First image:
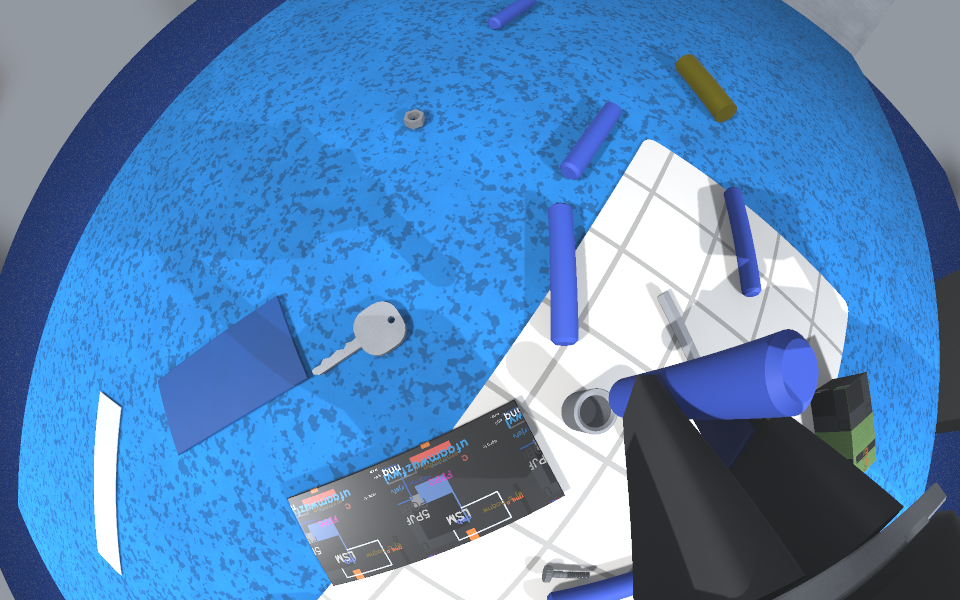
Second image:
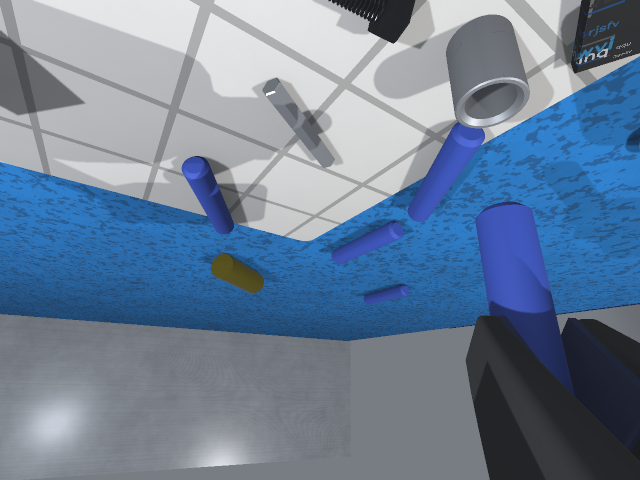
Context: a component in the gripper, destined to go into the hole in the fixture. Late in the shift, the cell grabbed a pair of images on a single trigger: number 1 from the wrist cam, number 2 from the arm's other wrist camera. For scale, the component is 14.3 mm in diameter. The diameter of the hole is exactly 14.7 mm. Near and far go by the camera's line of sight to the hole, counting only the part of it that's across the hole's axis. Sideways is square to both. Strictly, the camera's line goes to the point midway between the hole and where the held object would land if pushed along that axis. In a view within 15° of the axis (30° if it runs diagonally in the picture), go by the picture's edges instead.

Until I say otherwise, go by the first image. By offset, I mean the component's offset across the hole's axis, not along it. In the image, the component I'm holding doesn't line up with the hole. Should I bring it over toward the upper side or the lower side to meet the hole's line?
lower
